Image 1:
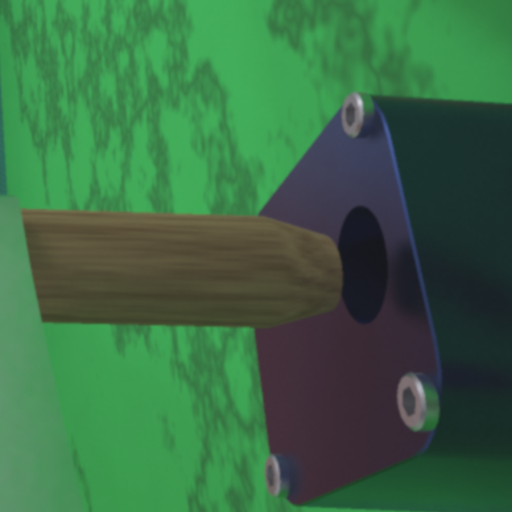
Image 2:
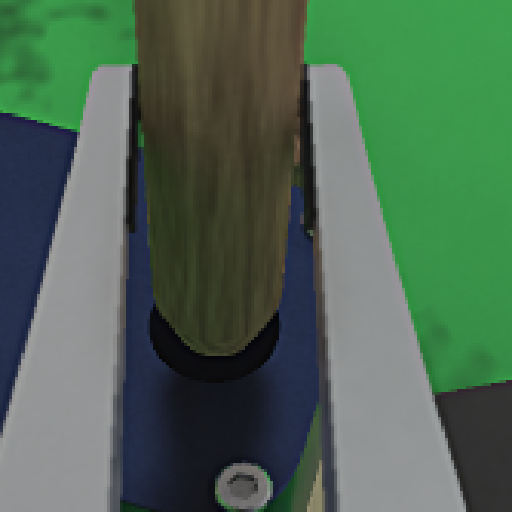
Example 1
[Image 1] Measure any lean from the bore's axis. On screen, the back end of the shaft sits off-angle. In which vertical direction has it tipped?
Down
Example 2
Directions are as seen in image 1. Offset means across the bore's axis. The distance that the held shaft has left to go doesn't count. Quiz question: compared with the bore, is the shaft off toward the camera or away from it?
Toward it
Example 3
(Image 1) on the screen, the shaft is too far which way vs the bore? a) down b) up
a
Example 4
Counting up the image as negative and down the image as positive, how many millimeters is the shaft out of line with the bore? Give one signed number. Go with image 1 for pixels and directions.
+1.5 mm
